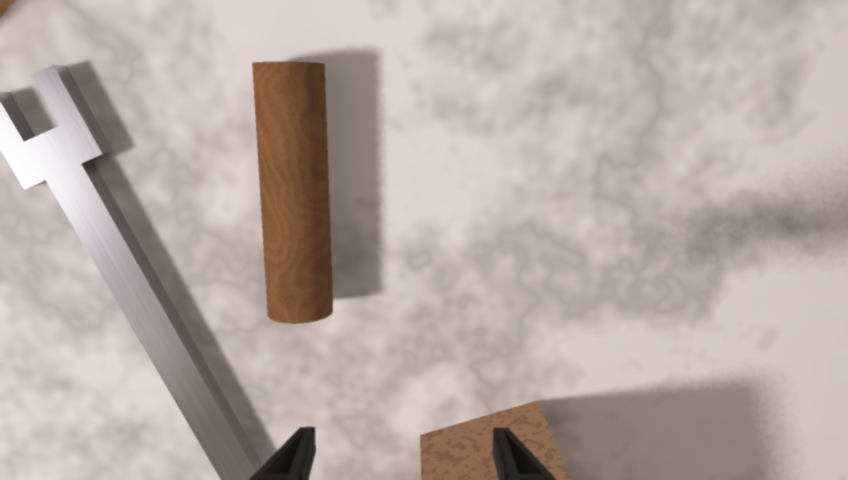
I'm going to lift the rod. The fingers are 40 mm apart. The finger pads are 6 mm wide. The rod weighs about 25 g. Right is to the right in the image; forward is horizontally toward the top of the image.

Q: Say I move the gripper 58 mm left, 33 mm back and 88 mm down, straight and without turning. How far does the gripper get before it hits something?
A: All the way

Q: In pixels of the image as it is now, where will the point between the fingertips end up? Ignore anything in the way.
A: (253, 391)

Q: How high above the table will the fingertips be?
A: 17 mm

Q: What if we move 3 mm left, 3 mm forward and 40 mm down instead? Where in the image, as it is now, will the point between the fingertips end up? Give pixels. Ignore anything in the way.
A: (396, 353)

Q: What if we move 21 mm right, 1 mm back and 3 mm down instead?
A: (494, 435)

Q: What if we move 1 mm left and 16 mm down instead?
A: (399, 404)
